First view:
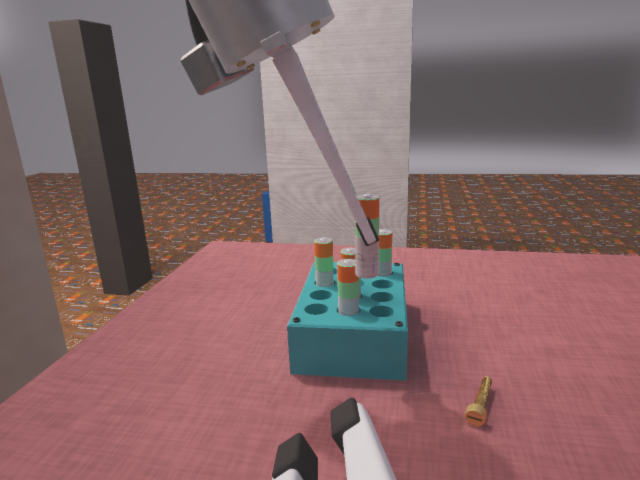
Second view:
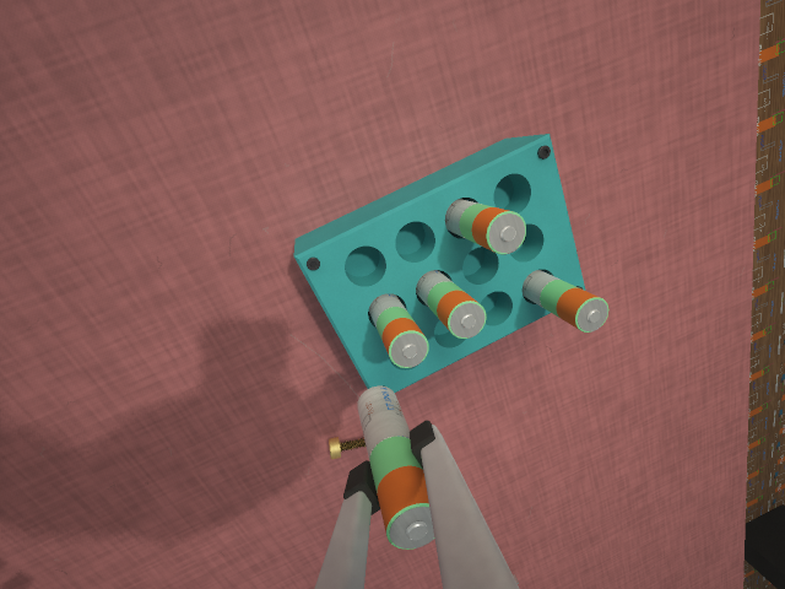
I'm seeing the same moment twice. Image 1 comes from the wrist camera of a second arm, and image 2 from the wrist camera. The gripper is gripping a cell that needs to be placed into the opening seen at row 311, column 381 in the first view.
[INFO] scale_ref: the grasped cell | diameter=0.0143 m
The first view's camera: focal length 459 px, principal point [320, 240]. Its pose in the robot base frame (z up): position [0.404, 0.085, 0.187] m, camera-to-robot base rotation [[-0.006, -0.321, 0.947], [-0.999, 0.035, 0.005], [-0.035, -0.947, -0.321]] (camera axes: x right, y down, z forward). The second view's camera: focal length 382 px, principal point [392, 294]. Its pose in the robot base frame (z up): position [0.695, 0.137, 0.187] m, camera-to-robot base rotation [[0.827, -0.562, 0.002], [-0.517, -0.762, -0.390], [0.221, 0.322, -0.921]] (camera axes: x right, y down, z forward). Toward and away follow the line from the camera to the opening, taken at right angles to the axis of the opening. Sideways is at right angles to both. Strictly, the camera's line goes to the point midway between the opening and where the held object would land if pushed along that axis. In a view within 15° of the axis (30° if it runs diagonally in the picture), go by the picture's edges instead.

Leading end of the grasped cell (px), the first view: [367, 274]
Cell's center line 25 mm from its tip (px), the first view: [367, 236]
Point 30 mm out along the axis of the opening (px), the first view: [381, 270]
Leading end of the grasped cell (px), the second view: [377, 402]
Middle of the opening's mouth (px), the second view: [407, 353]
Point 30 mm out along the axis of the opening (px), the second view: [427, 390]
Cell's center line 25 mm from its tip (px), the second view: [392, 452]
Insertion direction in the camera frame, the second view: [-0.22, -0.32, 0.92]
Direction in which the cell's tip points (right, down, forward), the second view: [-0.22, -0.33, 0.92]
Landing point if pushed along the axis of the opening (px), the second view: [362, 356]
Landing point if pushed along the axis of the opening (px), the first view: [367, 324]

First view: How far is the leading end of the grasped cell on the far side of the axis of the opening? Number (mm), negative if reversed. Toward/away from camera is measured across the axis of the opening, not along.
-18.1

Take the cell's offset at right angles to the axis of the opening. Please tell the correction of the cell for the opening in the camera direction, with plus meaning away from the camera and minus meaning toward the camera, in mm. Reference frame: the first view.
+18.1 mm

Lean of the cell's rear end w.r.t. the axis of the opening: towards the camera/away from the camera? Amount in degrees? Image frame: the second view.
0°

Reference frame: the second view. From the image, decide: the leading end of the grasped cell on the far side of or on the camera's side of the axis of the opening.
Camera's side
